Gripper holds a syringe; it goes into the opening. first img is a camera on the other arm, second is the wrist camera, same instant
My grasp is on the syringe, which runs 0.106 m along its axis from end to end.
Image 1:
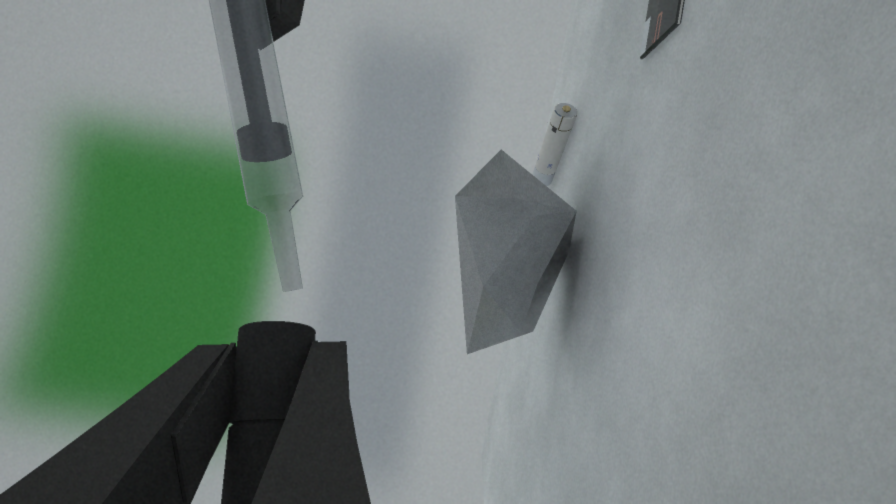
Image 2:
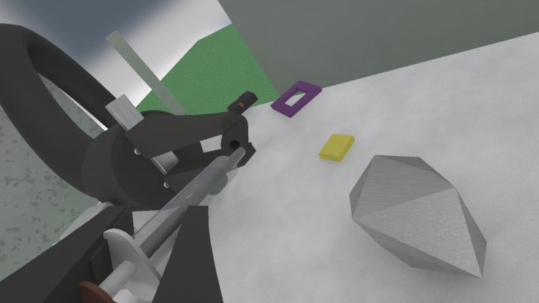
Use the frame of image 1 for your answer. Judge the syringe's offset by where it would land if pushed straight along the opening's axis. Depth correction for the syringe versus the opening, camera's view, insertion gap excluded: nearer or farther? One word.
nearer
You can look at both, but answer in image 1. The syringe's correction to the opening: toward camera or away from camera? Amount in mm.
Toward camera, 3 mm.
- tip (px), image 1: (293, 290)
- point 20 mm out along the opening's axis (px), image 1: (284, 243)
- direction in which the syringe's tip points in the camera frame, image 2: [0.28, -0.37, 0.88]
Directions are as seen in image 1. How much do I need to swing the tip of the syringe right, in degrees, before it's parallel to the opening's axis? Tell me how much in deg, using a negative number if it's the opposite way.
-14.3
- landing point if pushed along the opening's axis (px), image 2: (241, 144)
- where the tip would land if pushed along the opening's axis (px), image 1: (290, 332)
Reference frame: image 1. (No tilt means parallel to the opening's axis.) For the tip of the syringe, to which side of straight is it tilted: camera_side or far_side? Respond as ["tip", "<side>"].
["tip", "far_side"]
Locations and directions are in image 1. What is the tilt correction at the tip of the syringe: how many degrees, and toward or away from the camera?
14.9° toward the camera
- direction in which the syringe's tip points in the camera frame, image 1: [0.20, 0.98, -0.04]
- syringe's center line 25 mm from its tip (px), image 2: (222, 170)
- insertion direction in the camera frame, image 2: [-0.07, -0.39, 0.92]
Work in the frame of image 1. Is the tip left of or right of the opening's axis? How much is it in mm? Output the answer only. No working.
3 mm right
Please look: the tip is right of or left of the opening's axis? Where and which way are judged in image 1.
right
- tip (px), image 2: (241, 151)
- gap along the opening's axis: 10 mm
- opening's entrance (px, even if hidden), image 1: (277, 329)
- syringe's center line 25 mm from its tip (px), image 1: (272, 184)
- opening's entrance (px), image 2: (234, 145)
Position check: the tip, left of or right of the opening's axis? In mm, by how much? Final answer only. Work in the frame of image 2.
4 mm right
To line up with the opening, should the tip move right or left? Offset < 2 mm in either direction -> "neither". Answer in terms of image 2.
left
